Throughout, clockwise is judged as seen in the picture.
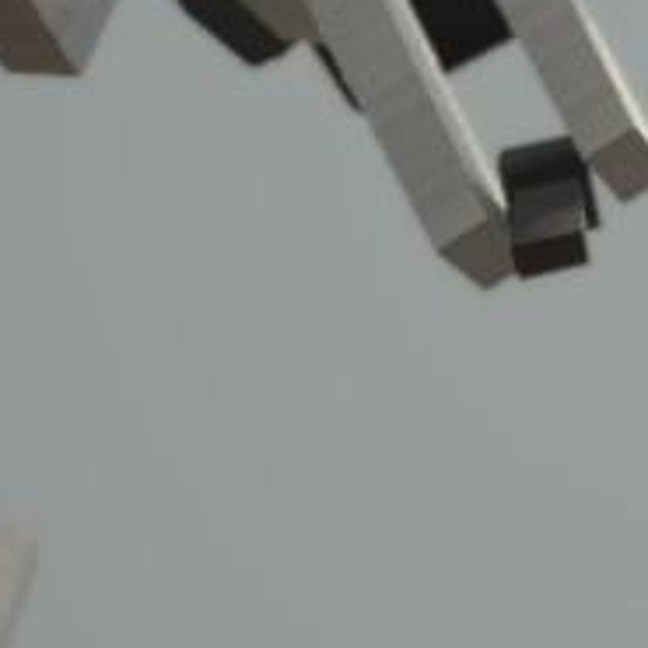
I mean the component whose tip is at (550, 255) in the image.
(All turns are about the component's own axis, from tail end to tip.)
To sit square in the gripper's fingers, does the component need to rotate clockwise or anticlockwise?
anticlockwise
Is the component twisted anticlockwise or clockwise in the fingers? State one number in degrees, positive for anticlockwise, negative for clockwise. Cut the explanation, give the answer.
-20
